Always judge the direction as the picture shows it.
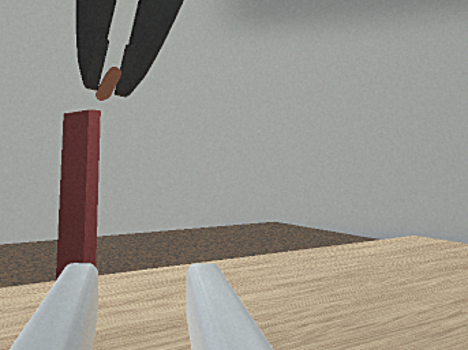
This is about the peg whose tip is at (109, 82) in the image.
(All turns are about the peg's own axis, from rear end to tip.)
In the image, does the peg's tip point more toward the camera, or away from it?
toward
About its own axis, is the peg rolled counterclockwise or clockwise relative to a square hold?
clockwise
